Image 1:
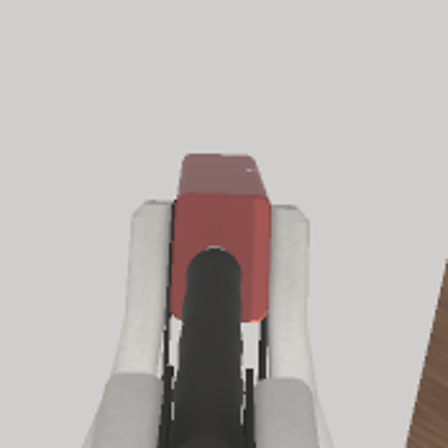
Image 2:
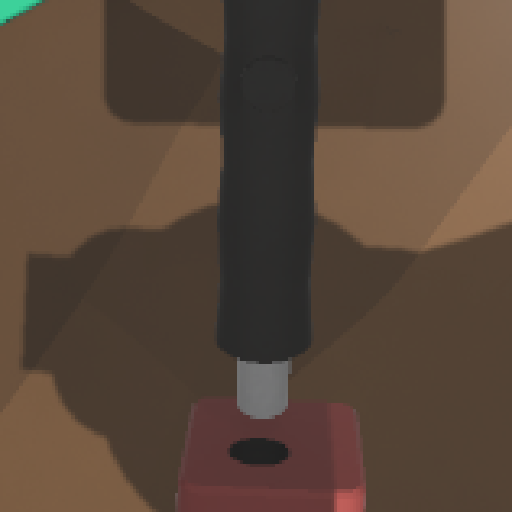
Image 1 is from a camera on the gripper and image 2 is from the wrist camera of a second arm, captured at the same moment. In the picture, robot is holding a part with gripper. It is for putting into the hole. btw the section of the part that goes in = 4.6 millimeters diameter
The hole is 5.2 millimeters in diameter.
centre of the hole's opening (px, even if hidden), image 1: [213, 272]
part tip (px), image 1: [214, 260]
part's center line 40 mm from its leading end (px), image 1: [208, 395]
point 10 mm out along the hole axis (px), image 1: [213, 287]
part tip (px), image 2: [262, 403]
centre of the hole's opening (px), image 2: [259, 451]
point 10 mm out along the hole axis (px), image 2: [264, 334]
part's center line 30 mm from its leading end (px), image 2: [269, 78]
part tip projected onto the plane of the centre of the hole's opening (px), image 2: [260, 439]
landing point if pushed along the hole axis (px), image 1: [214, 256]

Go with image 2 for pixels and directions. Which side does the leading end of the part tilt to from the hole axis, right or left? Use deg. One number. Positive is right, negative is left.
1

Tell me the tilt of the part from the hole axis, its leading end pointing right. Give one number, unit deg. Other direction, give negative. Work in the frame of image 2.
1

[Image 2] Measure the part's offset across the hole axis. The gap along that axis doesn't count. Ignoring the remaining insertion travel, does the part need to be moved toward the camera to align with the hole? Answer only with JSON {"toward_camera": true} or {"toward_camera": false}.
{"toward_camera": true}

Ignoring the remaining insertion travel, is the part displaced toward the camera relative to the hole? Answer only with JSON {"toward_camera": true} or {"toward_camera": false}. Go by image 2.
{"toward_camera": false}

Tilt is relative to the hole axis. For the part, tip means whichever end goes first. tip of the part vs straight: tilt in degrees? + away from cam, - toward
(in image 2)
+10°

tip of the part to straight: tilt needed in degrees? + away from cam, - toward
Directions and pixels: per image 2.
-10°

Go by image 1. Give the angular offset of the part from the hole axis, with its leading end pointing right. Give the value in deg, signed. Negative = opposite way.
1
